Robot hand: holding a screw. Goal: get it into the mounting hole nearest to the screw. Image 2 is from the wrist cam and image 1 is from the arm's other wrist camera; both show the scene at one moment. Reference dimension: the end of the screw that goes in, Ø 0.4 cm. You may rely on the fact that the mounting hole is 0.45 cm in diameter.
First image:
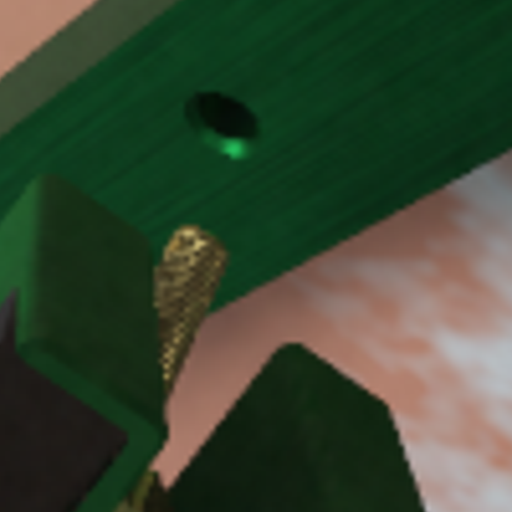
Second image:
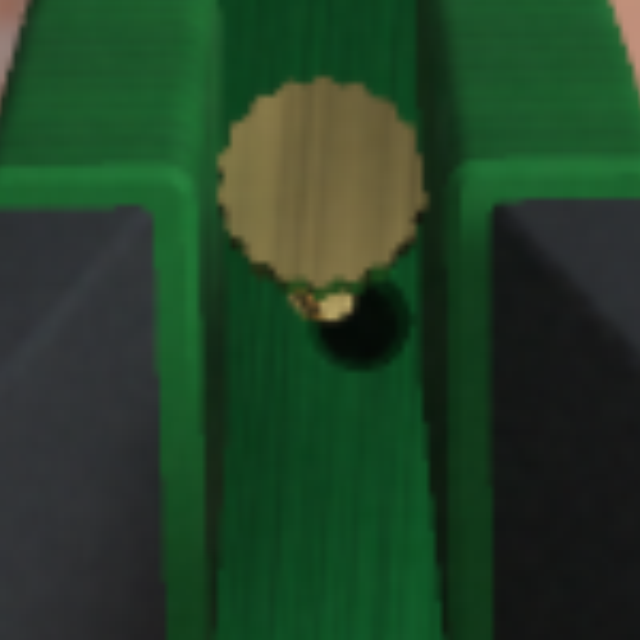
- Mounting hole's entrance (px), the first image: (224, 124)
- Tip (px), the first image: (200, 248)
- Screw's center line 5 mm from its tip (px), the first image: (175, 304)
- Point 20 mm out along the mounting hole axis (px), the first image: (88, 344)
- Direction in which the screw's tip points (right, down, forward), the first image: [0.35, -0.63, 0.70]
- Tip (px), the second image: (323, 284)
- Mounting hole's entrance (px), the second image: (358, 319)
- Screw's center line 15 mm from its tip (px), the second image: (322, 219)
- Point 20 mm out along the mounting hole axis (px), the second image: (387, 187)
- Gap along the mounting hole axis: 10 mm
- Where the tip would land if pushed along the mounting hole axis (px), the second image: (312, 347)
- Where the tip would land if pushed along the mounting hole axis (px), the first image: (266, 138)

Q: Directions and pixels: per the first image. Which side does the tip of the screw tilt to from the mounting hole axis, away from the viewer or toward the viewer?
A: Away

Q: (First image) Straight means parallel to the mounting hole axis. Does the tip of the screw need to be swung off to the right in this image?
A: Yes.

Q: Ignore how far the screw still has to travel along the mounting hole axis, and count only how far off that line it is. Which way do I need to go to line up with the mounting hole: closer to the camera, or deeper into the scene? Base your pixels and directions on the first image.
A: Deeper into the scene.

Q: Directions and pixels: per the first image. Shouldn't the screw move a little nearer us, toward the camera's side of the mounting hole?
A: No
